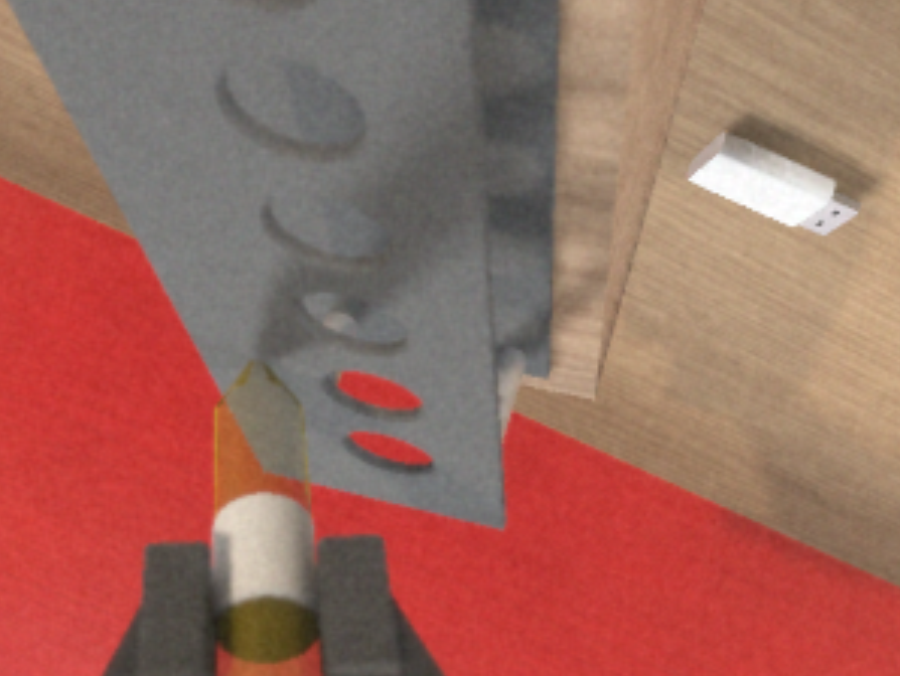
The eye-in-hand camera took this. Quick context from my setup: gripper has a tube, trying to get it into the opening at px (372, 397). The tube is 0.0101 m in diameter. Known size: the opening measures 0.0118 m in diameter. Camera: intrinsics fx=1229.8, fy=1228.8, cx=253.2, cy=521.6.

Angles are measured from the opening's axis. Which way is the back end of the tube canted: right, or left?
It's canted right.
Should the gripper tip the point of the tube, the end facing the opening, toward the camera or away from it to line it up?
Toward the camera
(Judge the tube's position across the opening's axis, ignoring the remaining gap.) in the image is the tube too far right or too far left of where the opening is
too far left
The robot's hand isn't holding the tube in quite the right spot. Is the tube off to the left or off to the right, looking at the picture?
It's off to the left.
